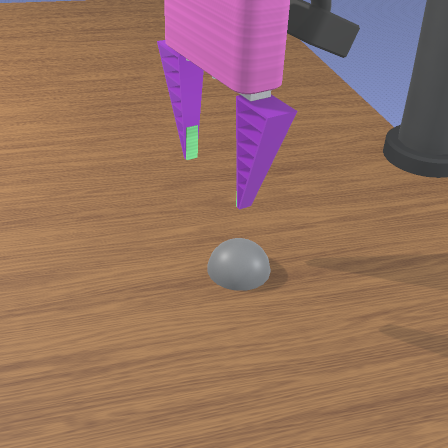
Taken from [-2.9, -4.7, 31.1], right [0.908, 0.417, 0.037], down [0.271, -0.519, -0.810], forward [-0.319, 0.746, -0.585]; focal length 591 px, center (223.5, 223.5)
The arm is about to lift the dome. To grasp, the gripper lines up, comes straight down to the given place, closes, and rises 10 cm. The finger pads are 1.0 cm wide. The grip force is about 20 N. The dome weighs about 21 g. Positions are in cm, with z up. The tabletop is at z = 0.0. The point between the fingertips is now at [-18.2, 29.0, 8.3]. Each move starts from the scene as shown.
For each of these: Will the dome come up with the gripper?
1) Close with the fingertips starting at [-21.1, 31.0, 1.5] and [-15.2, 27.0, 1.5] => No.
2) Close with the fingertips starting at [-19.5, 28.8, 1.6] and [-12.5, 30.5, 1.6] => No.
